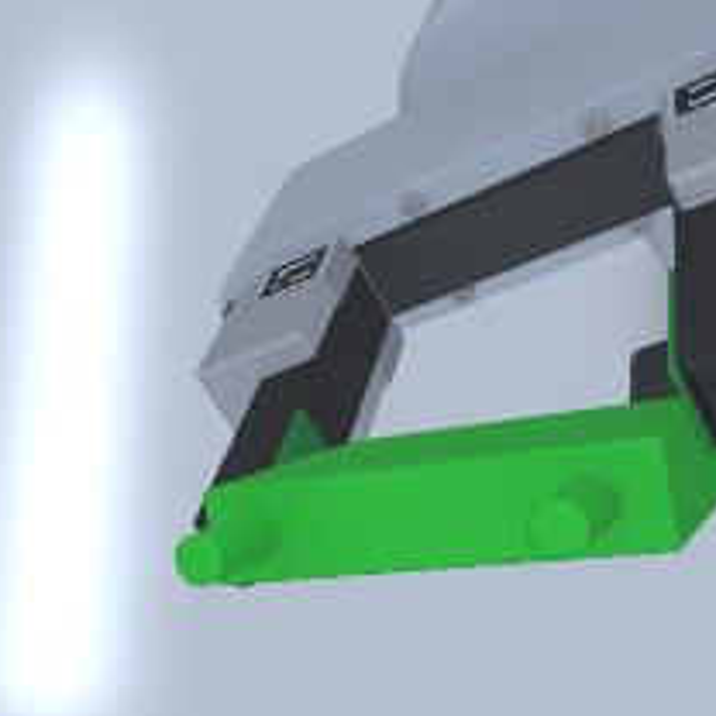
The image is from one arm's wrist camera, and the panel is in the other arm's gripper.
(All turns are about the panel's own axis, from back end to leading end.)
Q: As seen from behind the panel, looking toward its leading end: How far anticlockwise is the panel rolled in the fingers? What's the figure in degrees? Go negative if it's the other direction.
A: 10
